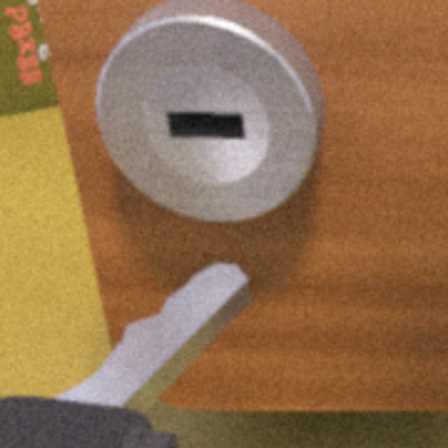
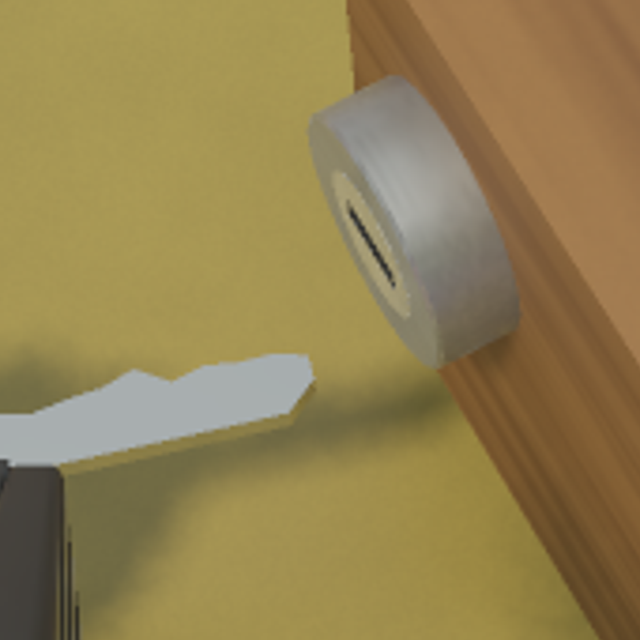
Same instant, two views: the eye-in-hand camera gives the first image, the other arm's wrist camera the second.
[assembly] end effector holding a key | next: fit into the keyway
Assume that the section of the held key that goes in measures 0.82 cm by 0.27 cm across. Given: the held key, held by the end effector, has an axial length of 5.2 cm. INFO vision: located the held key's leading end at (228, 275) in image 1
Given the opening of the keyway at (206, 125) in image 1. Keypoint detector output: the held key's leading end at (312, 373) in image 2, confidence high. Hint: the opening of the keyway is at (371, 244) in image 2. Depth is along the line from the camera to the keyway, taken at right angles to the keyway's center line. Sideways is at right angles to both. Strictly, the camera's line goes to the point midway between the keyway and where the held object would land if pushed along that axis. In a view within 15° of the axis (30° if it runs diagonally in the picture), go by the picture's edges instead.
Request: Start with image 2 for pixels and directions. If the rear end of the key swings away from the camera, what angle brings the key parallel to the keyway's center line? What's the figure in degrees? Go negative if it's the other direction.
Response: -6
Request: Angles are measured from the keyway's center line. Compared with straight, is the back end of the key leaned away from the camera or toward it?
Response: Away from the camera
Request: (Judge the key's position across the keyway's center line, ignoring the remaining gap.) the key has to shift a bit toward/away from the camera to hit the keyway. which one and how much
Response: toward, 12.8 mm
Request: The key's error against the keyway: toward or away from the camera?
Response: Away
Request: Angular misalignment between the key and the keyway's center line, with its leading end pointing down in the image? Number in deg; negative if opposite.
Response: 14
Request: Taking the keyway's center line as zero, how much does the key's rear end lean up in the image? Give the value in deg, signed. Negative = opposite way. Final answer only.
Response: 14
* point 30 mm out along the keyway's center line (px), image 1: (145, 242)
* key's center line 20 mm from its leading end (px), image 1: (143, 358)
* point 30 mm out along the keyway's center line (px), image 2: (62, 399)
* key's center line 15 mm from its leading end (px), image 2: (153, 408)
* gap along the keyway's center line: 8.1 mm
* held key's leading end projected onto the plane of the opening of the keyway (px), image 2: (388, 334)
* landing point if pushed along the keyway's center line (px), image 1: (240, 244)
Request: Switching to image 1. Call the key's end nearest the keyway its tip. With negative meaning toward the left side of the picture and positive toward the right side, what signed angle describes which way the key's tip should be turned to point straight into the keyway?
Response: -14°
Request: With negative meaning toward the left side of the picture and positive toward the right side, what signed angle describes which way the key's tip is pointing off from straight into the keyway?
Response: +14°
